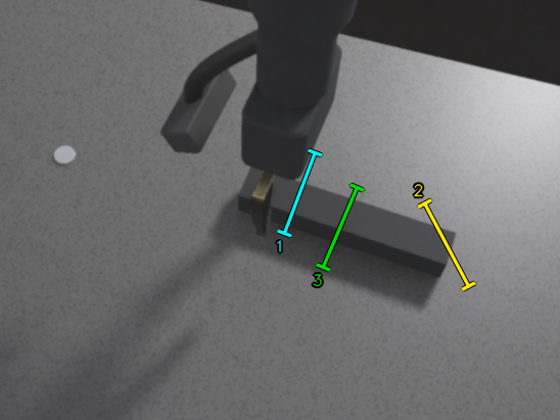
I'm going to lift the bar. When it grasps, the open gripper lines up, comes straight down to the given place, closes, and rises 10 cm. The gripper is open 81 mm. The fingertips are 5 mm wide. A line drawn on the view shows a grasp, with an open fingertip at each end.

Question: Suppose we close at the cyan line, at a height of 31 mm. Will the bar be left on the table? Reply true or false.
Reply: true
